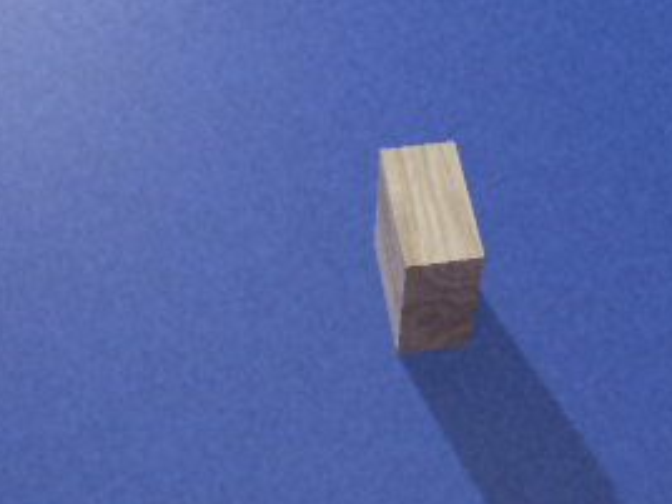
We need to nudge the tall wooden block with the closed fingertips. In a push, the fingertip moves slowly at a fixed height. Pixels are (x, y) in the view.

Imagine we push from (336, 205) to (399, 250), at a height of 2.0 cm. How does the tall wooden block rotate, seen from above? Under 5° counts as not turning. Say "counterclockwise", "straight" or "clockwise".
clockwise
